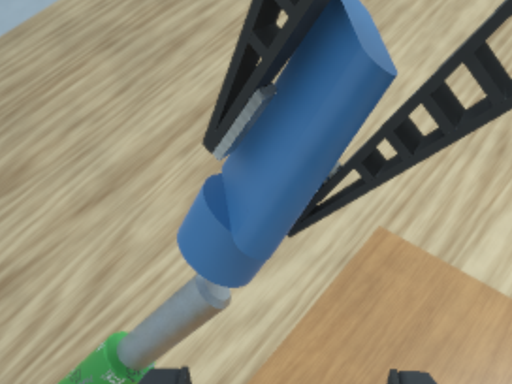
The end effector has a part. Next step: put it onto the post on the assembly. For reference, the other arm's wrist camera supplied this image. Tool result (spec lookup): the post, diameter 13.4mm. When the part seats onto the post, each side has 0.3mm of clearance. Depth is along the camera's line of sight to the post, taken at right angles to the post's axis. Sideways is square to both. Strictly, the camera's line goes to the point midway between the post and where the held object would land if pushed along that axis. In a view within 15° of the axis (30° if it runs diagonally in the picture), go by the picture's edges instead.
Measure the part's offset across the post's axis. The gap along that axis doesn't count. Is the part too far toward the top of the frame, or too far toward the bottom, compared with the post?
Too far toward the top
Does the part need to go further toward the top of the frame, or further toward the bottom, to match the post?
Further toward the bottom
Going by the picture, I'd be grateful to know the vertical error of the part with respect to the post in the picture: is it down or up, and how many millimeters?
Up, 7.0 mm
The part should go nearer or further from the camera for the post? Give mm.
Further, 4.5 mm.
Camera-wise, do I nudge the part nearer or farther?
farther
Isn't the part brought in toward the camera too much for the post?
Yes
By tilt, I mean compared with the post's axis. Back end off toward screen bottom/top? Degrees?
Toward screen top, 12°
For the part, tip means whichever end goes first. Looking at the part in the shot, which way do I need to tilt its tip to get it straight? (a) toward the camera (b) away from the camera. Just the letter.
a
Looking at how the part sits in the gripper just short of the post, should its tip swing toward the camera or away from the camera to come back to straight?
Its tip should swing 3° toward the camera.
